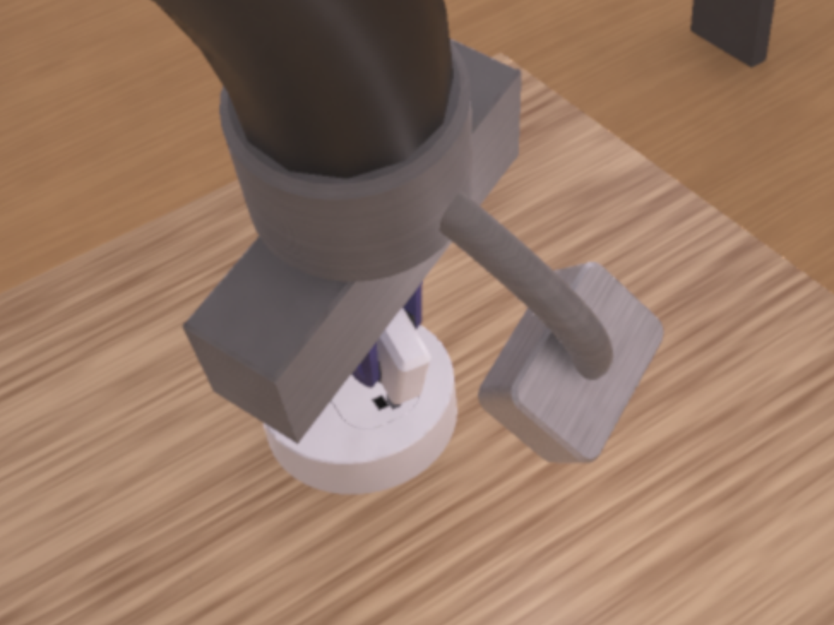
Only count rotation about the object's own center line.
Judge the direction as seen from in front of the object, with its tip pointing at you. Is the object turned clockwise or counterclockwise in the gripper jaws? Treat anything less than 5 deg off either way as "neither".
Counterclockwise
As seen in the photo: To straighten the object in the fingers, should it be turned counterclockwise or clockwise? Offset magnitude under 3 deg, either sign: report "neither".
Counterclockwise
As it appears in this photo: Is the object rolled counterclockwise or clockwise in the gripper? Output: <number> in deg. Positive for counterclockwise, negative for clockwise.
-29
